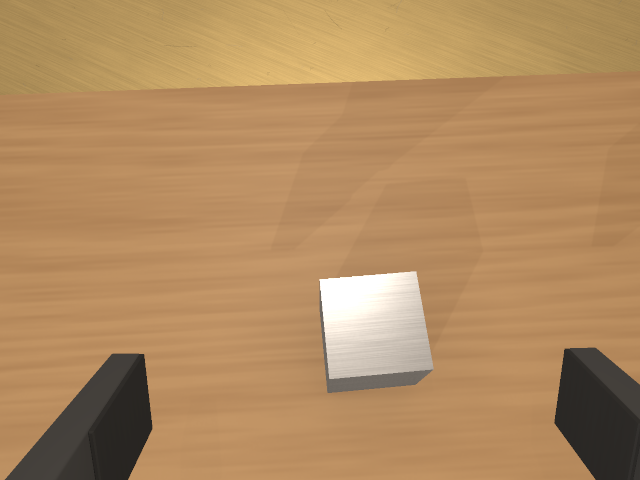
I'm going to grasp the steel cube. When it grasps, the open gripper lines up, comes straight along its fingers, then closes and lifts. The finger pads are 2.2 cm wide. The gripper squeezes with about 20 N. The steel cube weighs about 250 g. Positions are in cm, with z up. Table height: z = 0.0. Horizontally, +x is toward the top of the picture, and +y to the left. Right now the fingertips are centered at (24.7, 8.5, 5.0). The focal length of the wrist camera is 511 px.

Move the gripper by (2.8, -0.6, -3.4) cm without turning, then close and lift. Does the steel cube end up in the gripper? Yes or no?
Yes
